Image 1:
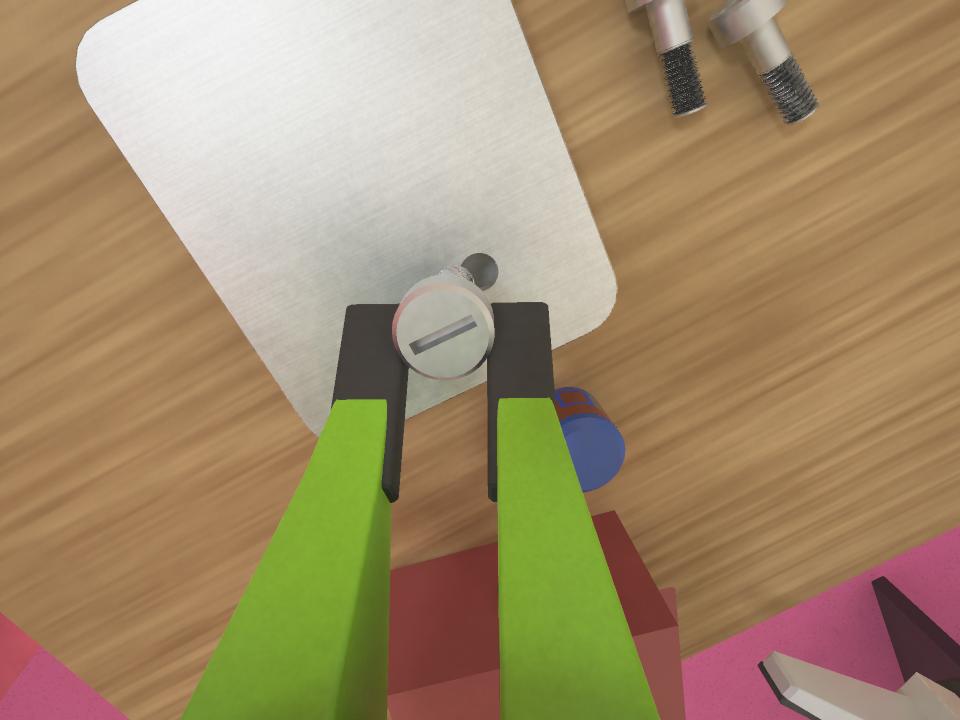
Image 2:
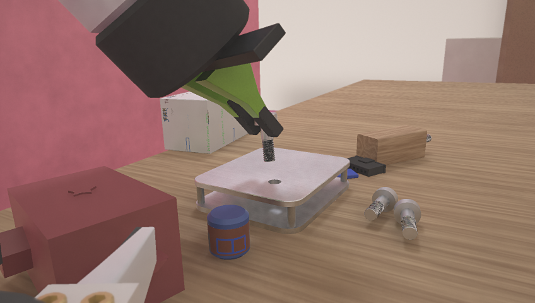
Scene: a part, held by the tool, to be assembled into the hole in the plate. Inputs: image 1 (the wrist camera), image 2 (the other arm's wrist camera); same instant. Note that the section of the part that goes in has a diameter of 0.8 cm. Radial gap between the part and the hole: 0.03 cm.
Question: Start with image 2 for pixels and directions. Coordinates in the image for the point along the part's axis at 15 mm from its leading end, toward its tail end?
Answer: (267, 138)
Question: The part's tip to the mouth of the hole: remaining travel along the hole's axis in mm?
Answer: 12.4 mm
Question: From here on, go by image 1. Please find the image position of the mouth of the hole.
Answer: (479, 272)
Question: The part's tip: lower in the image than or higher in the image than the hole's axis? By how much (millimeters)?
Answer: higher, 0.4 mm
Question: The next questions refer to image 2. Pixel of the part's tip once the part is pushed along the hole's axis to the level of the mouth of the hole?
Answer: (269, 178)
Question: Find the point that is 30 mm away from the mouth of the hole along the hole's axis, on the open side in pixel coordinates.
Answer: (274, 136)
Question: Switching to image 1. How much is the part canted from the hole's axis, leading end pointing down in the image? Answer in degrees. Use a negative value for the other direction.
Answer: -0.4
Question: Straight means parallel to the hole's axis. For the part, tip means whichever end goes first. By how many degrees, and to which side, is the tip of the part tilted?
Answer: 7.3° to the right
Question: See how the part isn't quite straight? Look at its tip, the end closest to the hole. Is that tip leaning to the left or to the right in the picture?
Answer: Right
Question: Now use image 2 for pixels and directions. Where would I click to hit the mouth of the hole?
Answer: (274, 181)
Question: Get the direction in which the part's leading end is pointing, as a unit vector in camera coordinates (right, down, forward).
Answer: [0.10, 0.98, 0.17]
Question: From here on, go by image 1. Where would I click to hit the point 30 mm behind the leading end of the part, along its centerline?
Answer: (443, 333)
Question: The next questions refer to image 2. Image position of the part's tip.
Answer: (269, 161)
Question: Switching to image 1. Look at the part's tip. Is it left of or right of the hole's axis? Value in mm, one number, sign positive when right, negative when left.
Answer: -6.2
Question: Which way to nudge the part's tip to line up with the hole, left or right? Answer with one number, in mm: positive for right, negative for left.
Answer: 6.2
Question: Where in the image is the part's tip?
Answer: (455, 284)
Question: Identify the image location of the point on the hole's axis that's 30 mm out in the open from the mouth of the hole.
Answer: (498, 309)
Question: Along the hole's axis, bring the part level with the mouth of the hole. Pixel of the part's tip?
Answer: (451, 271)
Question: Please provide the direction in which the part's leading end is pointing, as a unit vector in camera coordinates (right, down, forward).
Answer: [0.01, -0.35, 0.94]
